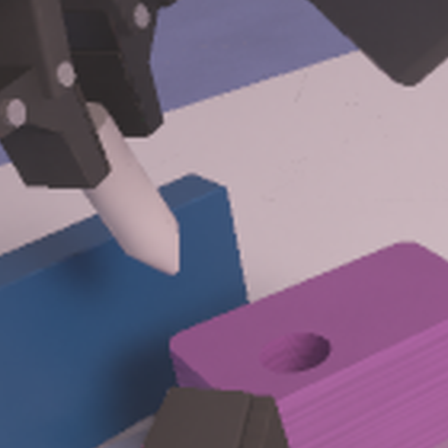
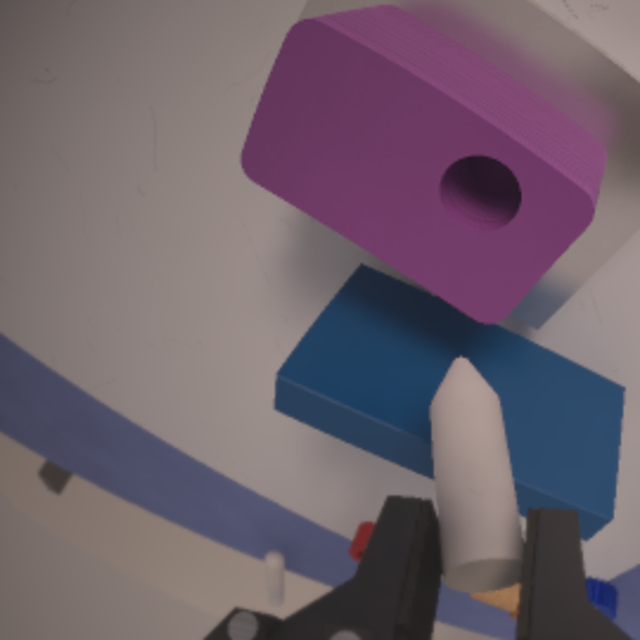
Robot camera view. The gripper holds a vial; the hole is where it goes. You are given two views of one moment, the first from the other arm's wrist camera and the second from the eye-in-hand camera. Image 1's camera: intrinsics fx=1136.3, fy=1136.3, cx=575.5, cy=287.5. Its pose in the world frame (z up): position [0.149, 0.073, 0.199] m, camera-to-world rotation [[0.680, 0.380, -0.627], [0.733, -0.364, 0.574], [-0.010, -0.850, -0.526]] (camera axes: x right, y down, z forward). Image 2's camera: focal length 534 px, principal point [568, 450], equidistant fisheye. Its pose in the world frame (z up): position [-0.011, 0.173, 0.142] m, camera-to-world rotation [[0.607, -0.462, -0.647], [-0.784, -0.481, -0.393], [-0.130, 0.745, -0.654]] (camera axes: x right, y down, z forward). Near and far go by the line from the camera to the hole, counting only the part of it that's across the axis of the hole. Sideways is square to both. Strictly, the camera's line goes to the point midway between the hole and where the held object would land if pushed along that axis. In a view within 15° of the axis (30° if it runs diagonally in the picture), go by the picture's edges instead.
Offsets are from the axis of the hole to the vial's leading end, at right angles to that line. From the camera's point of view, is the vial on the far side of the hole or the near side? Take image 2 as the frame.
The far side
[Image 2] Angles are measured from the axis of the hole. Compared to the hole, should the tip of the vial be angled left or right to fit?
Right.
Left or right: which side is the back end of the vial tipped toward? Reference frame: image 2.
Right
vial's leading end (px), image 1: [172, 269]
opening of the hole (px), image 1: [295, 352]
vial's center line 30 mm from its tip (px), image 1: [111, 177]
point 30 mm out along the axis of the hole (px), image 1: [276, 242]
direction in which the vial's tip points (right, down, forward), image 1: [0.17, 0.64, 0.75]
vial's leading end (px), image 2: [460, 363]
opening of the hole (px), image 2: [479, 194]
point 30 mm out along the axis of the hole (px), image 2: [428, 267]
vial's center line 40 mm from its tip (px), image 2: [482, 545]
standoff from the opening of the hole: 19.8 mm
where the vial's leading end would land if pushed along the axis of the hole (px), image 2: [485, 308]
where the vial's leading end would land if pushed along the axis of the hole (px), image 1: [188, 339]
